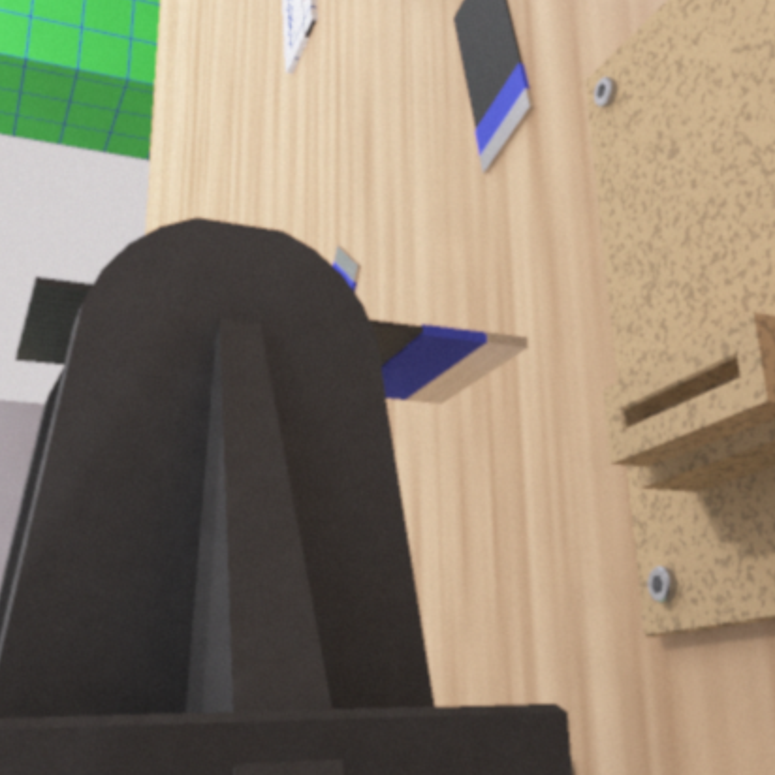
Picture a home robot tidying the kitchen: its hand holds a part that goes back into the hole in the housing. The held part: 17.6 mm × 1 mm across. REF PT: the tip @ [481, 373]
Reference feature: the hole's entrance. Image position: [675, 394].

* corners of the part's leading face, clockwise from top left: [440, 394], [527, 337], [528, 347], [441, 404]
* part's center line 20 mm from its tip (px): [275, 350]
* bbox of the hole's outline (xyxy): [621, 356, 738, 428]
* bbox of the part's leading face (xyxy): [440, 337, 528, 404]
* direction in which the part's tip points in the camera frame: [0.91, 0.11, 0.39]
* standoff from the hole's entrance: 22.4 mm
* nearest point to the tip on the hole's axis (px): [481, 373]
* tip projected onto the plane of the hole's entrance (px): [675, 394]
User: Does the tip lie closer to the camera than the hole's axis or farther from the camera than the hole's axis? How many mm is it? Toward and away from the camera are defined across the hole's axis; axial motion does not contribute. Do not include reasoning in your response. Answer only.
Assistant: 0.0 mm
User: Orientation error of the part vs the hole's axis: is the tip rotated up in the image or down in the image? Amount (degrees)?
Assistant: 0°
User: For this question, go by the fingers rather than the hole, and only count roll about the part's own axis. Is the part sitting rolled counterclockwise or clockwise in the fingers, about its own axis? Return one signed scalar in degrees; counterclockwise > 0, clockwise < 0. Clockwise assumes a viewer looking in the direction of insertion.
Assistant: 0
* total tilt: 0°
